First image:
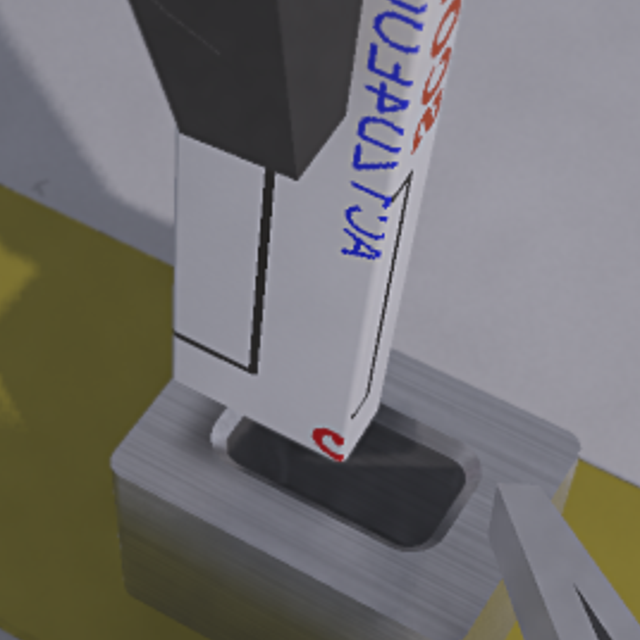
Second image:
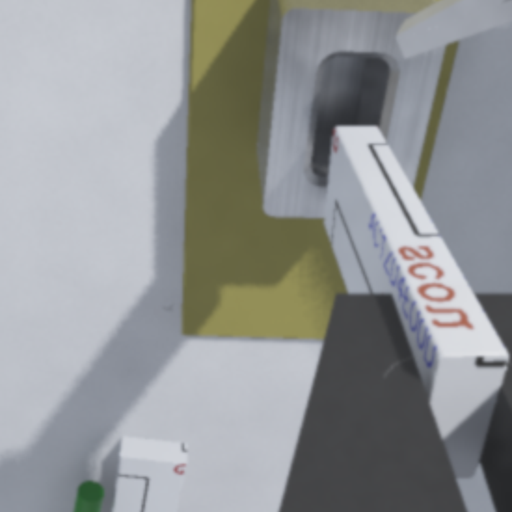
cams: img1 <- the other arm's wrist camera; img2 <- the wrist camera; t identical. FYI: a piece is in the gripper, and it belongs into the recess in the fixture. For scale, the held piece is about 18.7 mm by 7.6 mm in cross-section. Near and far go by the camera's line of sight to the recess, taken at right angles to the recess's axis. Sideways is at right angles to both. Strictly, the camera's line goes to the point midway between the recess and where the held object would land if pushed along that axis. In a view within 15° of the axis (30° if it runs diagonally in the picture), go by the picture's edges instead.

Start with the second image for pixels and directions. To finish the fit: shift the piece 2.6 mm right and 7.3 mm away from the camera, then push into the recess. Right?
No. That move goes the wrong way. Tilt the piece's rear end 3.5° left and 2.7° away from the camera, pivoting on its leading end. Roll it 2.1° clockwise, as seen from its rear end. Move the piece 2.6 mm right and 7.3 mm toward the camera. Then slide it straight in.

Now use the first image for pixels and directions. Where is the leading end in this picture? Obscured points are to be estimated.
(274, 392)

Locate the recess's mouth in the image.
(345, 453)

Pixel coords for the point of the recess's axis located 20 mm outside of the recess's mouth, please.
(357, 323)

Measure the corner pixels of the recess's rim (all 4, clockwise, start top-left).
(276, 364), (476, 462), (419, 548), (215, 444)

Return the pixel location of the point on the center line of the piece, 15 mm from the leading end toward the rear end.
(284, 300)

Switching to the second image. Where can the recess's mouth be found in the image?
(349, 123)

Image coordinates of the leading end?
(350, 177)

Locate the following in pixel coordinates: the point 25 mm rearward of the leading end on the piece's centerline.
(381, 247)

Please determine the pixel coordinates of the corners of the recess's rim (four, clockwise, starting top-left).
(326, 58), (394, 61), (371, 182), (309, 180)

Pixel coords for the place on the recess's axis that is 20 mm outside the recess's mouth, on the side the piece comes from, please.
(367, 179)

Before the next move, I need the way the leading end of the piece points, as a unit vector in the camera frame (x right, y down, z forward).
[-0.04, -0.59, 0.81]

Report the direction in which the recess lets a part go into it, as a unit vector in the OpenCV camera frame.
[0.00, -0.64, 0.77]

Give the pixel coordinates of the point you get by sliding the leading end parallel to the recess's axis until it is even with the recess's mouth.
(346, 163)

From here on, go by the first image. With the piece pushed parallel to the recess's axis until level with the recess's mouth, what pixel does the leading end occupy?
(273, 423)

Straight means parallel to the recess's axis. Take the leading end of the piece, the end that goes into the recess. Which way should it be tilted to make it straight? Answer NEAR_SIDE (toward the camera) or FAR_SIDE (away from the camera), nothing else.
NEAR_SIDE
